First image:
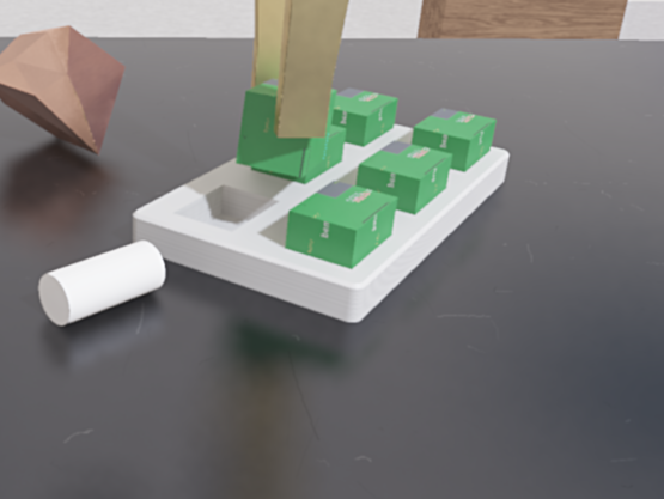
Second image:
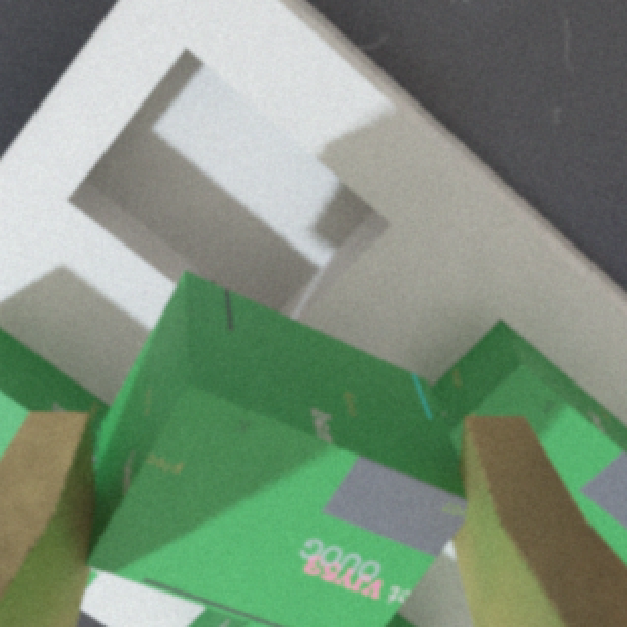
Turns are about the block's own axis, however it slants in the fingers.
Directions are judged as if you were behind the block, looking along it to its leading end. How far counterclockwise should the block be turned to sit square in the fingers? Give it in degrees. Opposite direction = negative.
+28
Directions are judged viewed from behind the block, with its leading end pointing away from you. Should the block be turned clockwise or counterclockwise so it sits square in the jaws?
Counterclockwise
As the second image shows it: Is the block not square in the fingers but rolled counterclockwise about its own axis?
No
